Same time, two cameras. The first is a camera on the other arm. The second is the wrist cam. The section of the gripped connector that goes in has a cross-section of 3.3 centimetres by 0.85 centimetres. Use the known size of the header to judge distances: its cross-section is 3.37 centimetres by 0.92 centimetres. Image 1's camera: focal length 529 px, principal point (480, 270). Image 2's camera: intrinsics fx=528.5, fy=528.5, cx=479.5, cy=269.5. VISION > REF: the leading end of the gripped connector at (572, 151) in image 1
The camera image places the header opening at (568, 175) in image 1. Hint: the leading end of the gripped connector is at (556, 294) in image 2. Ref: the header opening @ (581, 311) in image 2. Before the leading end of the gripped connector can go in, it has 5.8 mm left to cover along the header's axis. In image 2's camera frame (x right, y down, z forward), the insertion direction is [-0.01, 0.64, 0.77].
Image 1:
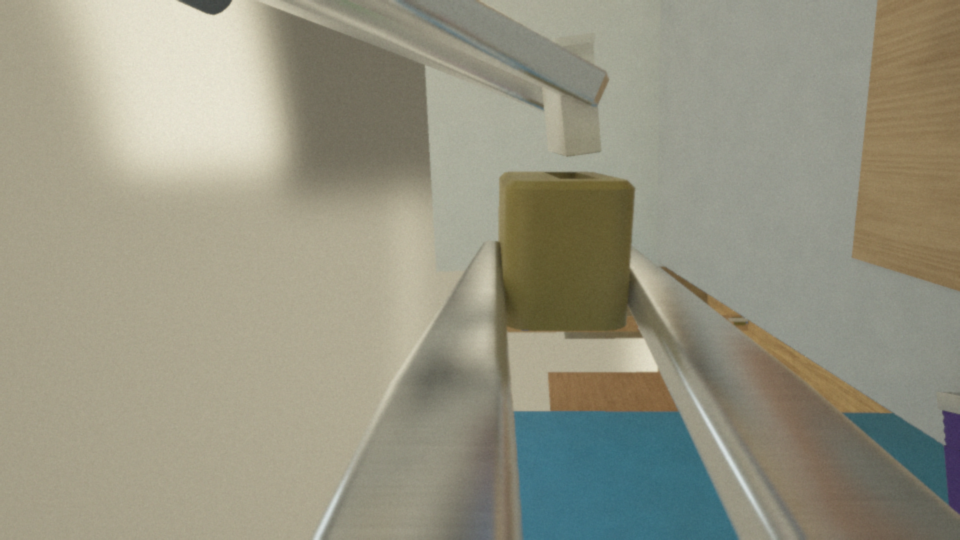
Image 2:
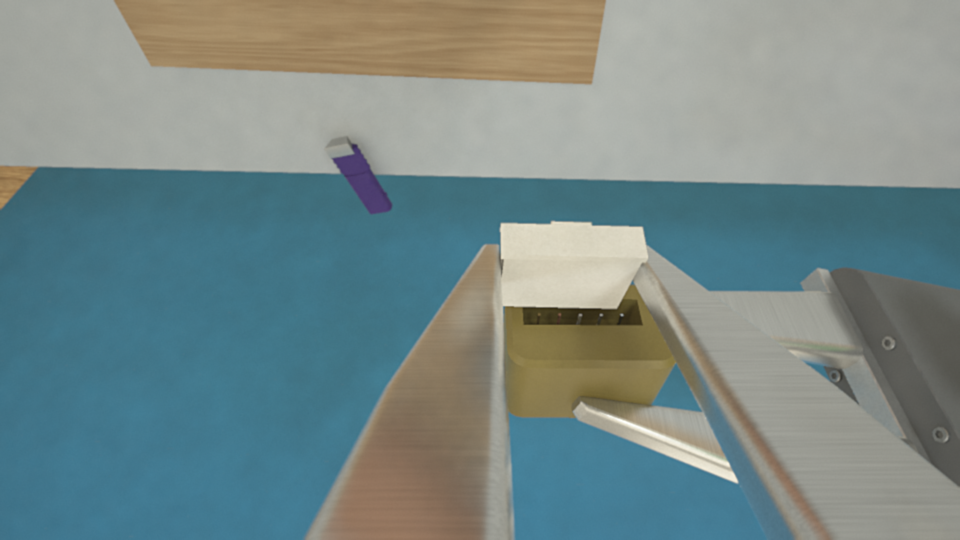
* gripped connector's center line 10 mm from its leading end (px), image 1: (568, 113)
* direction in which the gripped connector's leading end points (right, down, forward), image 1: [0.14, 0.96, 0.25]
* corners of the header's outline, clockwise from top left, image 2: (521, 298), (637, 299), (643, 325), (523, 324)
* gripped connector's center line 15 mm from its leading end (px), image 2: (565, 265)
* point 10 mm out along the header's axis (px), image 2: (586, 290)
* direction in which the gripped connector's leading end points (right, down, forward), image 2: [-0.03, 0.53, 0.85]
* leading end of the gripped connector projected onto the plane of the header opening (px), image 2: (553, 306)
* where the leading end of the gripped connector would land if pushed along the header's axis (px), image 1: (571, 173)
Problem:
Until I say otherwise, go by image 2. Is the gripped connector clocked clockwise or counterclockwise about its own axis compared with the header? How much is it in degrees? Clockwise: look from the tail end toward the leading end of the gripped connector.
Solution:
0°
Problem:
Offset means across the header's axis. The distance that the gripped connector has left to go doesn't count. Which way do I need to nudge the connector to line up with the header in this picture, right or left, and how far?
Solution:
Right, 7.9 mm
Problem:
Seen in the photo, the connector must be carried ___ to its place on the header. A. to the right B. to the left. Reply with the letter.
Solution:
A
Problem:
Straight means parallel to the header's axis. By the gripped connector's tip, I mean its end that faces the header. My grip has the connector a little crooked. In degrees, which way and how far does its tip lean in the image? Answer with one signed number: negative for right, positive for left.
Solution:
4°
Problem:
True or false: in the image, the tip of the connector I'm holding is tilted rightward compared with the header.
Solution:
False
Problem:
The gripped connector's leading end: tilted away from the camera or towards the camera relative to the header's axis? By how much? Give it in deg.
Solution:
7° away
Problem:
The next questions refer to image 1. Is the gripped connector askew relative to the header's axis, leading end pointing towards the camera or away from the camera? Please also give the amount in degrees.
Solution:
3° away
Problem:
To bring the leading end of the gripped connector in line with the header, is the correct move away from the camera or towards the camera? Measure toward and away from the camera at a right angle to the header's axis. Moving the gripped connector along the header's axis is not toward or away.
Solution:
towards
